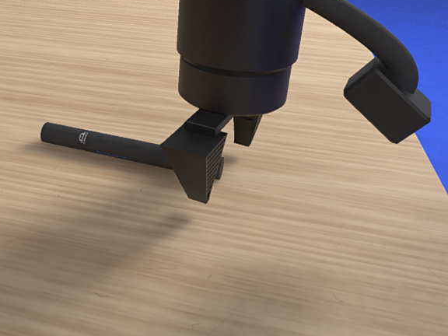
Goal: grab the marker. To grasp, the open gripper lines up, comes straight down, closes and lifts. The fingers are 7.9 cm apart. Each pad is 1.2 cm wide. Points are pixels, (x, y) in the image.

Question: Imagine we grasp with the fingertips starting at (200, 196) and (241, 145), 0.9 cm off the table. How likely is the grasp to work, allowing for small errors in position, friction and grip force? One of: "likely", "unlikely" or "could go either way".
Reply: could go either way
